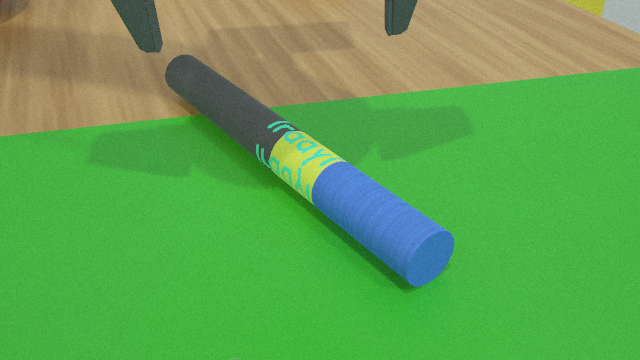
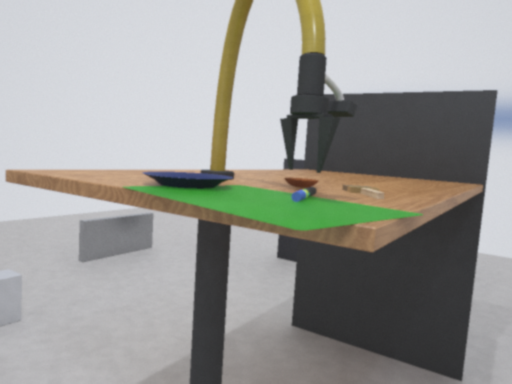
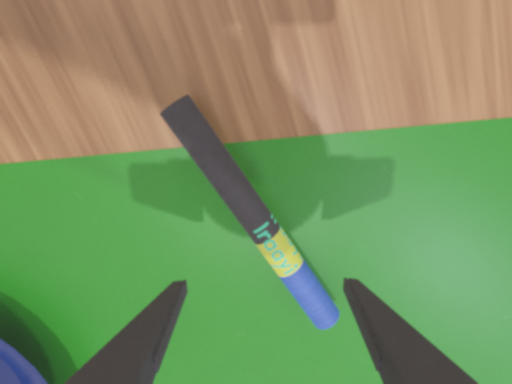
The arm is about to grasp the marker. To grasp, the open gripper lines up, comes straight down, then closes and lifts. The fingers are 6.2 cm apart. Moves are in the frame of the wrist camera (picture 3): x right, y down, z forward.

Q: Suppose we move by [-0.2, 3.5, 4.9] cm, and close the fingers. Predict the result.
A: A finger hits the marker on the way in.
